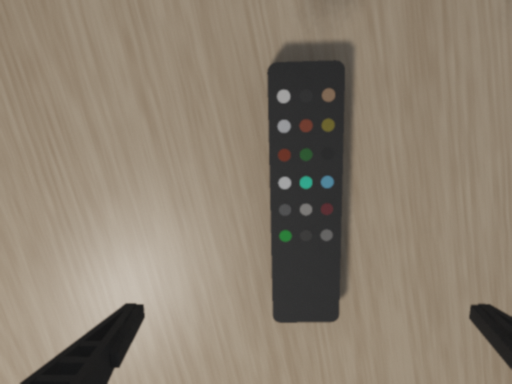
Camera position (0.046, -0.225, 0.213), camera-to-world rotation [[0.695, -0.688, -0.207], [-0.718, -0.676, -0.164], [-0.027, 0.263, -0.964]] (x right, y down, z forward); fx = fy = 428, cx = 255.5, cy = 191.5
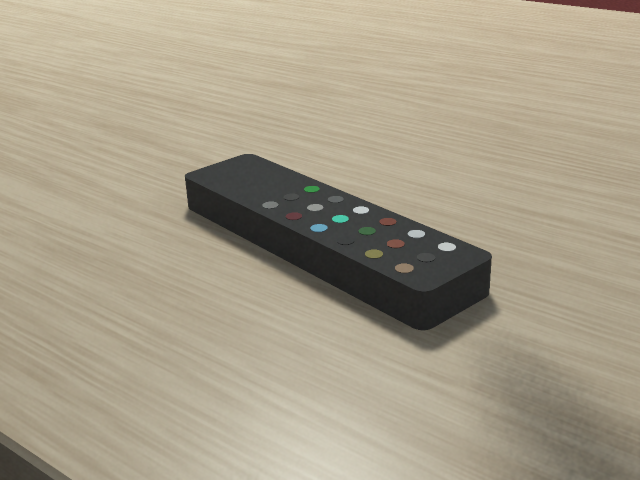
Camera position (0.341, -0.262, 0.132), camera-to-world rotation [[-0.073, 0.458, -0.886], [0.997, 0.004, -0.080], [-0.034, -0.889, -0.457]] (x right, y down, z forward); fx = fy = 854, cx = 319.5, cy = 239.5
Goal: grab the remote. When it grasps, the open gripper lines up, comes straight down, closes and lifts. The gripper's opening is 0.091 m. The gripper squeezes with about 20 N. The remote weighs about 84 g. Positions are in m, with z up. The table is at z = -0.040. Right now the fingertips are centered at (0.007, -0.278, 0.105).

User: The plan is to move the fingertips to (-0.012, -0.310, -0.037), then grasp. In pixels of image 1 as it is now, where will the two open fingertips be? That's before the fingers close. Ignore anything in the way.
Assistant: (227, 242) and (373, 242)

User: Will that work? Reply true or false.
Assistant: true
